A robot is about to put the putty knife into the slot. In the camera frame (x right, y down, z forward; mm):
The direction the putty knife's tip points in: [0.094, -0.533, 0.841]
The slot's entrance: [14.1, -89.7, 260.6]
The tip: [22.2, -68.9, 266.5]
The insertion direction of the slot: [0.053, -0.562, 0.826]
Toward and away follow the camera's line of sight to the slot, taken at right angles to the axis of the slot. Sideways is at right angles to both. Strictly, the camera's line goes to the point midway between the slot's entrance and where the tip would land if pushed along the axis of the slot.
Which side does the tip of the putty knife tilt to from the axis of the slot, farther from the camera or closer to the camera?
Farther
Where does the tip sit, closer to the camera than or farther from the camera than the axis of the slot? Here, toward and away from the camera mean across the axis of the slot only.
Farther
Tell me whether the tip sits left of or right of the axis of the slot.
Right
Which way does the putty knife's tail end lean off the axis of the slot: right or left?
Left
